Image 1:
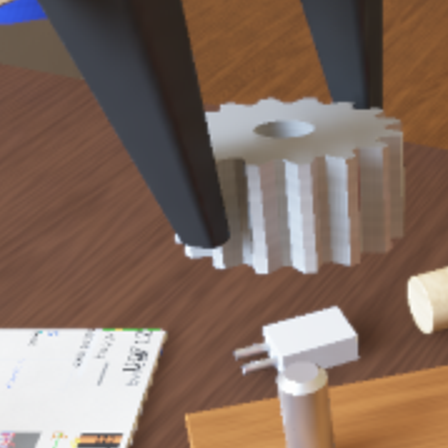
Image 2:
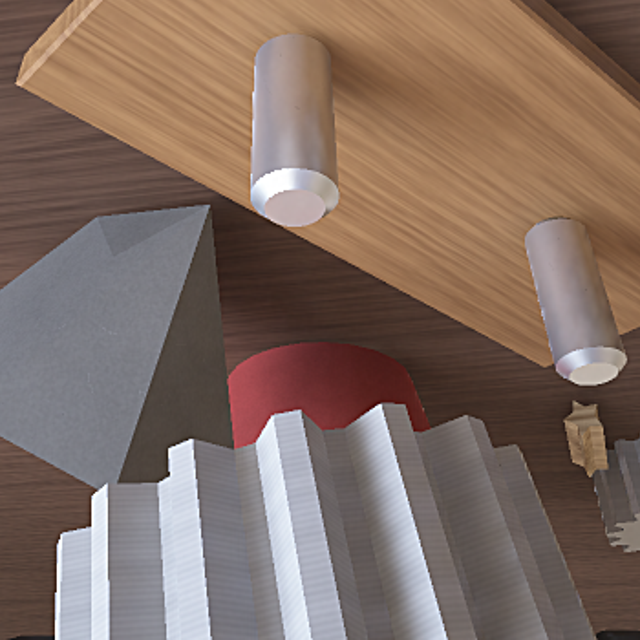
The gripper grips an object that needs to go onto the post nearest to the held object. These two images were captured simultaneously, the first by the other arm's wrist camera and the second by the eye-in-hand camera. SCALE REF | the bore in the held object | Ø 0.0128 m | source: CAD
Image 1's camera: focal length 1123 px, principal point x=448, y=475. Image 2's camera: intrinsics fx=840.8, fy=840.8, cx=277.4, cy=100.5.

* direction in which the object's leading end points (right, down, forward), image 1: [0.00, 0.84, 0.55]
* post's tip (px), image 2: x=294, y=208
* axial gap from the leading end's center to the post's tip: 42 mm
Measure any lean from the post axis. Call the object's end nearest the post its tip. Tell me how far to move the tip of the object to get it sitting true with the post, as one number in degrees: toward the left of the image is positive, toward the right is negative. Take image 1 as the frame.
-3°
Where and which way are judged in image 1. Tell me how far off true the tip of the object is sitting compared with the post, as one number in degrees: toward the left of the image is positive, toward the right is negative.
3°
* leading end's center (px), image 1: x=291, y=229
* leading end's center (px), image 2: x=299, y=533
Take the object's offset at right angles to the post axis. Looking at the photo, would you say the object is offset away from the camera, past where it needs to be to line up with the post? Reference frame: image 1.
No
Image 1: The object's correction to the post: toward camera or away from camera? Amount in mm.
Away from camera, 2 mm.
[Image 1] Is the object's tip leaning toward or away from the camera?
It's leaning toward the camera.
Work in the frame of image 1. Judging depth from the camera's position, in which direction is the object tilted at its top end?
Away from the camera's position
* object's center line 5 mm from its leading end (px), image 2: x=308, y=583
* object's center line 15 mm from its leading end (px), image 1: x=286, y=163
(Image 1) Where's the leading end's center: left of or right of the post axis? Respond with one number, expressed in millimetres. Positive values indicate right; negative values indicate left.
2
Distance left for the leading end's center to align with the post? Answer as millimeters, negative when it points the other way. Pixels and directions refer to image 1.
2
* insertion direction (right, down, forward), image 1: [0.01, 0.72, 0.69]
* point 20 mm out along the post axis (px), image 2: x=296, y=338
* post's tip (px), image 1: x=301, y=372
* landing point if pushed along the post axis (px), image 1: x=309, y=375
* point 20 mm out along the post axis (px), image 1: x=292, y=306
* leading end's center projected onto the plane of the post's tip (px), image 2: x=294, y=219
